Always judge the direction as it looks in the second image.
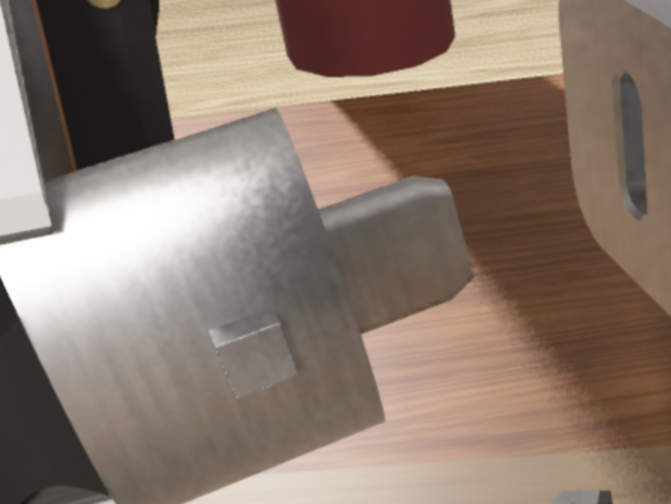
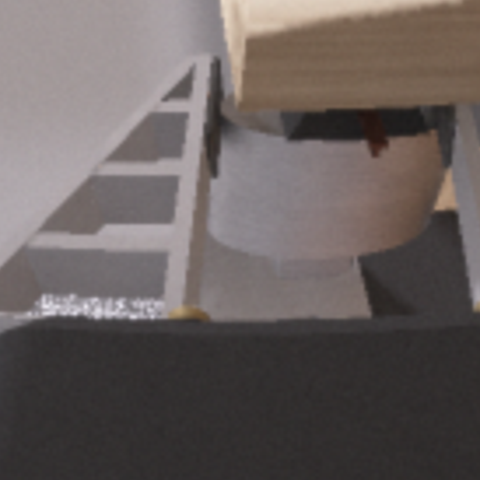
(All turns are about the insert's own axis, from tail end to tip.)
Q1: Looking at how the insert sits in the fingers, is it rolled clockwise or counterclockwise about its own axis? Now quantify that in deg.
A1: 9 degrees counterclockwise

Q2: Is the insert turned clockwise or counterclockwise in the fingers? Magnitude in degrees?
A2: 9 degrees counterclockwise
